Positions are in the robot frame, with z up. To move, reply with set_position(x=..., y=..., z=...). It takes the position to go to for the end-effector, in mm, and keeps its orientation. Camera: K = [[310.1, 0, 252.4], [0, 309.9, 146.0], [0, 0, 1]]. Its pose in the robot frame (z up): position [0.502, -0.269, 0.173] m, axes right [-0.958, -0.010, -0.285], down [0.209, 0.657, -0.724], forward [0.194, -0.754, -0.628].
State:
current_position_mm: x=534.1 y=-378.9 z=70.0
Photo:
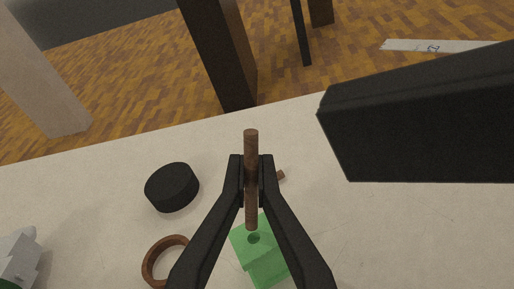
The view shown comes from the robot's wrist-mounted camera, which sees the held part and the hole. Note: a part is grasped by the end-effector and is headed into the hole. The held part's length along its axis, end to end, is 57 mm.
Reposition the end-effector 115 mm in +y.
set_position(x=534.1, y=-263.9, z=70.0)
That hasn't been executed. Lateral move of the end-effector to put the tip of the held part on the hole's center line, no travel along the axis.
set_position(x=534.5, y=-375.5, z=70.0)
